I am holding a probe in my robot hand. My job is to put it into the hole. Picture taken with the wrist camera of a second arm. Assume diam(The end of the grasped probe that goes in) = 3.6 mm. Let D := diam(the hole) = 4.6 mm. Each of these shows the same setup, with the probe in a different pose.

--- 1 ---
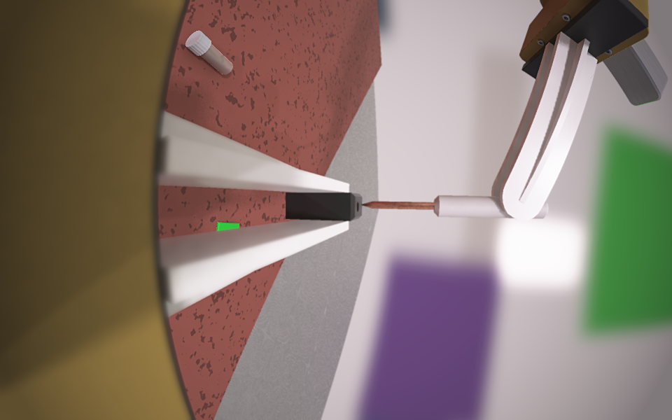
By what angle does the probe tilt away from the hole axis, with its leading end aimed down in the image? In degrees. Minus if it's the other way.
0
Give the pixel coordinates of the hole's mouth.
(357, 206)
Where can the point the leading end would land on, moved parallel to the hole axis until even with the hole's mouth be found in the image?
(361, 204)

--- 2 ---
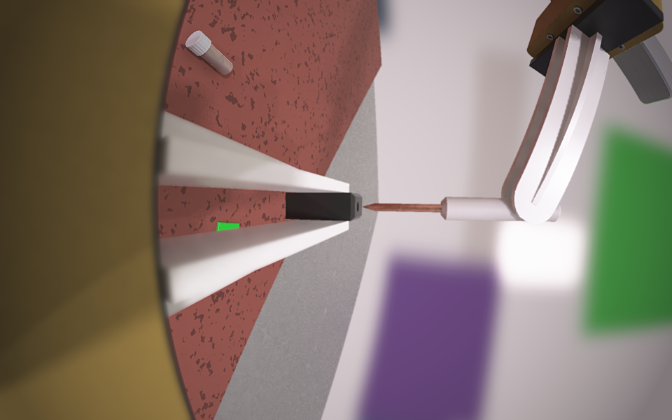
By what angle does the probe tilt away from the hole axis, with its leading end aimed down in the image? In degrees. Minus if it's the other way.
0
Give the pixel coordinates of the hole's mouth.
(357, 206)
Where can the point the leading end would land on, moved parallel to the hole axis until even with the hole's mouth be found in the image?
(357, 206)

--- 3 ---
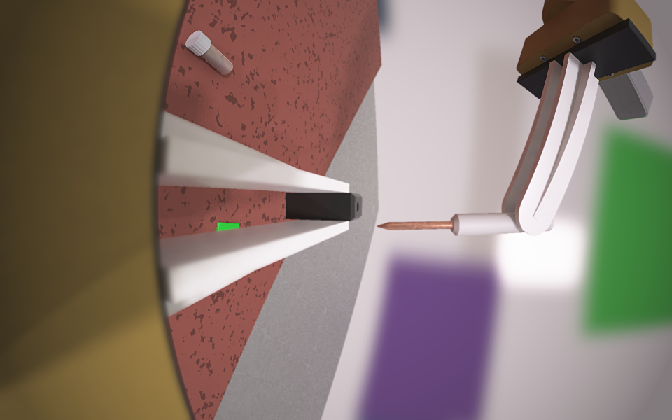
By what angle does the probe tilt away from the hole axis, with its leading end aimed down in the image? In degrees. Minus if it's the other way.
2
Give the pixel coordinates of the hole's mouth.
(357, 206)
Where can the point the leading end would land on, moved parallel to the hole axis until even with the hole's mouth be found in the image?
(357, 225)

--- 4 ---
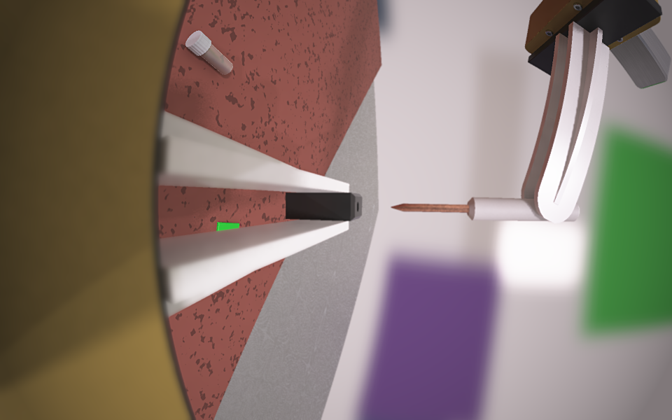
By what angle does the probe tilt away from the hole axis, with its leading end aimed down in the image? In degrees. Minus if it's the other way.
0
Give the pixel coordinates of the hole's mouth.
(357, 206)
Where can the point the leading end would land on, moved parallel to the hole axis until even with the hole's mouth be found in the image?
(358, 206)

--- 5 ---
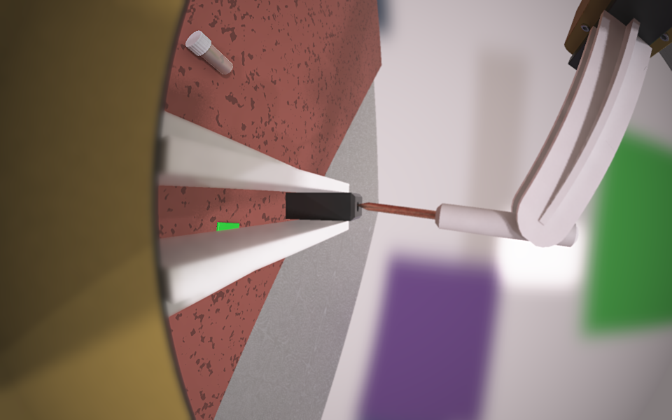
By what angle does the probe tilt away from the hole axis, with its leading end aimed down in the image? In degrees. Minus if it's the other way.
-6
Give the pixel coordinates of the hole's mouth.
(357, 206)
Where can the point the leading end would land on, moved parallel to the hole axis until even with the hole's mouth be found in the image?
(356, 204)

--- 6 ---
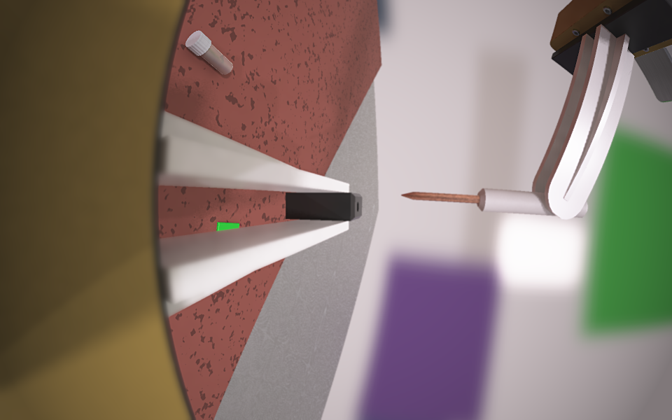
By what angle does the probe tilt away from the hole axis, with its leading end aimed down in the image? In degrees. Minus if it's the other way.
-2
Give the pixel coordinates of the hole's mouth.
(357, 206)
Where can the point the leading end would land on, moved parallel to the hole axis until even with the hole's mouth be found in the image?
(357, 194)

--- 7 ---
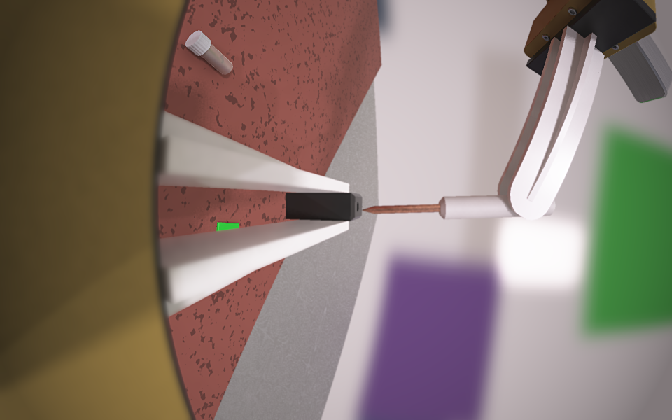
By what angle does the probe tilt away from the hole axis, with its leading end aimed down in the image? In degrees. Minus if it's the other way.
3
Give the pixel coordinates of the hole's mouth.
(357, 206)
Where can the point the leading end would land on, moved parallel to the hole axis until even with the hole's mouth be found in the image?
(357, 210)

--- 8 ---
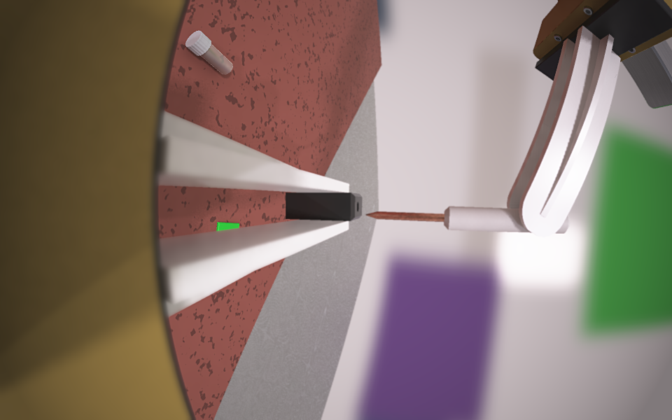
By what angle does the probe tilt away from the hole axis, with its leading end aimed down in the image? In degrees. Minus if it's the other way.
-1
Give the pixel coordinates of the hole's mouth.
(357, 206)
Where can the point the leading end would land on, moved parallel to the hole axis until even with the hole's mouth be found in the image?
(357, 214)
